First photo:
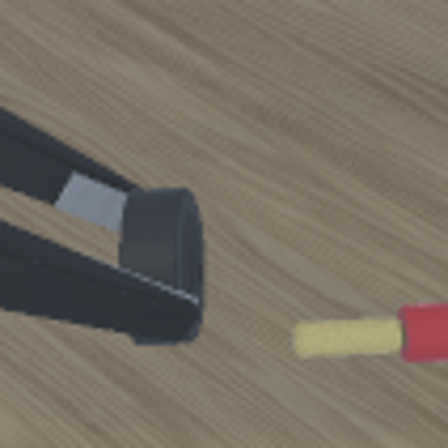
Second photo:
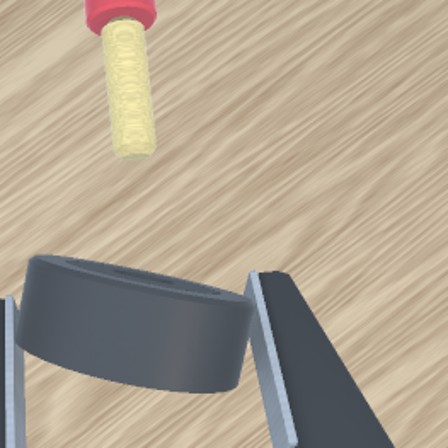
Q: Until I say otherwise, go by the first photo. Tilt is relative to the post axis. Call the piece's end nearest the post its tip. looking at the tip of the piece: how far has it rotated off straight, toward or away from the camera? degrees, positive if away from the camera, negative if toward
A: -19°
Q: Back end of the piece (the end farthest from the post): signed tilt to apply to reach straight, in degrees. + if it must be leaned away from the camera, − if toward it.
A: -19°
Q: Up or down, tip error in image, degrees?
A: Down 2°
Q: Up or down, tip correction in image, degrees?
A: Up 2°
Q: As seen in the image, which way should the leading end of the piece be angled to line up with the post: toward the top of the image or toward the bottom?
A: top
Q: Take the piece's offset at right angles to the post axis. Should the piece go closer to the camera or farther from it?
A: Farther
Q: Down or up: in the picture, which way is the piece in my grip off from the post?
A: up
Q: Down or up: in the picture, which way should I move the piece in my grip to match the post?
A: down
